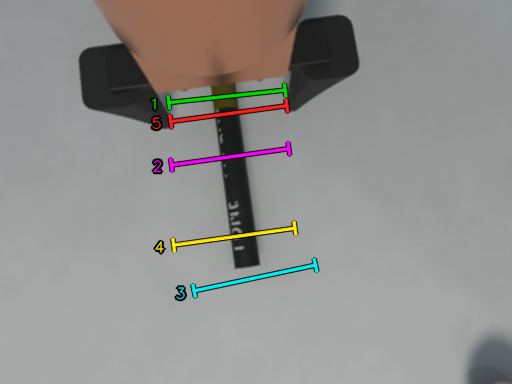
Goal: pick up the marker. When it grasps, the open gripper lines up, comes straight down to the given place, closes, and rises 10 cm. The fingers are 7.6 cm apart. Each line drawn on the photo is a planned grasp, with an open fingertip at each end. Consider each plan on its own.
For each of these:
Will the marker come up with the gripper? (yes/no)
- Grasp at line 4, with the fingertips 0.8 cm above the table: yes
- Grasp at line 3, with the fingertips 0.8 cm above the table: no
